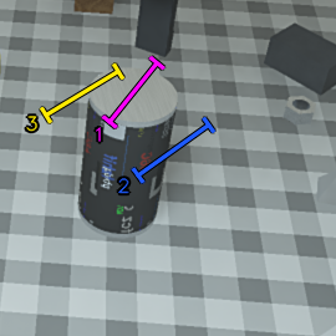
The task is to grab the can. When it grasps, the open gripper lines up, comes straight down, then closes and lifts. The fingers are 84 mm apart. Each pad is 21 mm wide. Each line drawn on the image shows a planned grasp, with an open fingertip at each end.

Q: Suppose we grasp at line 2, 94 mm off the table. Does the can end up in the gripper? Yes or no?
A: No
